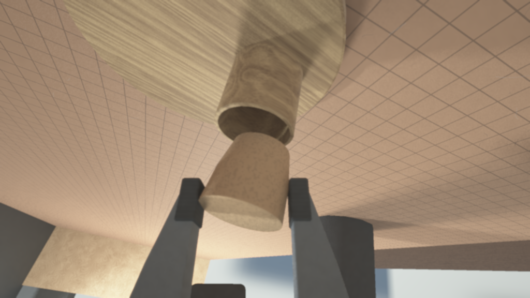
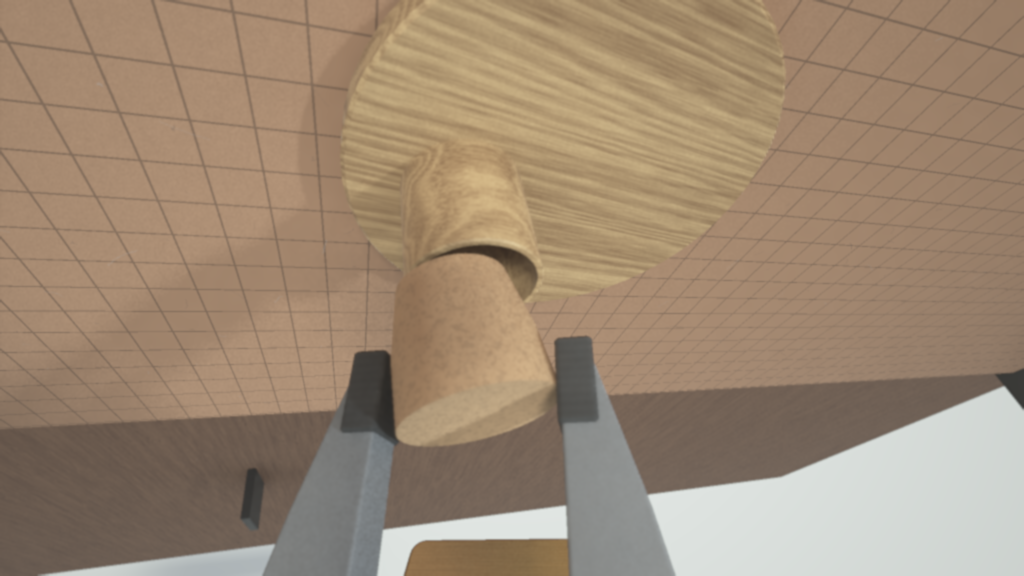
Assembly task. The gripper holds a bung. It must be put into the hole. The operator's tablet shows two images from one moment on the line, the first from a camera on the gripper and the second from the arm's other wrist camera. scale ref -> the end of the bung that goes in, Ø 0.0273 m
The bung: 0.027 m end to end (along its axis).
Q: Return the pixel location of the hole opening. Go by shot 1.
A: [253, 130]
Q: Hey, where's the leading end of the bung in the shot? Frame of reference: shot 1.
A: [261, 150]
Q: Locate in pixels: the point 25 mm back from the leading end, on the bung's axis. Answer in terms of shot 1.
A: [241, 210]
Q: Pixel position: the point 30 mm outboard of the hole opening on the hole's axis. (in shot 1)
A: [234, 208]
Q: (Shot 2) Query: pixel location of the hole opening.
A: [475, 286]
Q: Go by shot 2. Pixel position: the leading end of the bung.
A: [452, 288]
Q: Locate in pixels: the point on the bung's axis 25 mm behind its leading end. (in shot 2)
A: [479, 407]
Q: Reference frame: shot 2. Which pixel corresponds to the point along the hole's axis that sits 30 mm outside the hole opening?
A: [495, 419]
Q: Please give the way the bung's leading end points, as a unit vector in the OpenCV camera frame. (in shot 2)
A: [-0.26, -0.82, 0.50]
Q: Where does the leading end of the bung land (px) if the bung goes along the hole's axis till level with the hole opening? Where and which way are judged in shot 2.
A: [450, 271]
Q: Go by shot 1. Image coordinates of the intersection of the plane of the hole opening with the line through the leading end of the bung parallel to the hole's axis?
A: [263, 141]
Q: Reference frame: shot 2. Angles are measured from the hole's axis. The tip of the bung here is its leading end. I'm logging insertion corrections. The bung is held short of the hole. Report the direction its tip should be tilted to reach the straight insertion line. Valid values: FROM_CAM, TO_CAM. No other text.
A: FROM_CAM
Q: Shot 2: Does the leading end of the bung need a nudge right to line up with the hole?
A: Yes
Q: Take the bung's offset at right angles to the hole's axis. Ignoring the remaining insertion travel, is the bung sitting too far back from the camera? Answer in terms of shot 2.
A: No.
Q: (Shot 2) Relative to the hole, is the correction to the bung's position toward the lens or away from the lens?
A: Away from the lens
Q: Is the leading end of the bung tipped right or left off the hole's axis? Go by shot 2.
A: Left
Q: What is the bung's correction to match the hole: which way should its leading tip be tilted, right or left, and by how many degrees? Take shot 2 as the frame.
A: Right, 6 degrees
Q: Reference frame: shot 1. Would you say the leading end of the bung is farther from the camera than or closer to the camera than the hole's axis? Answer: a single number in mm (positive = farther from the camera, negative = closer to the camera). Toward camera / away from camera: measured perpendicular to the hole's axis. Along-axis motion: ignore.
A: 6.4
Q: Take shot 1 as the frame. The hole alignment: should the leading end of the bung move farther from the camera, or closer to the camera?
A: Closer
